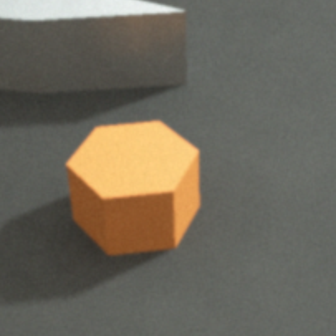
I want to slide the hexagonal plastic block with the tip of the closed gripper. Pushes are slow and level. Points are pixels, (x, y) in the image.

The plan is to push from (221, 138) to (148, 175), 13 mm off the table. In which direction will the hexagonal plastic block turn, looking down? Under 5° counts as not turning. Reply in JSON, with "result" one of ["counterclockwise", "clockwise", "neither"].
{"result": "neither"}
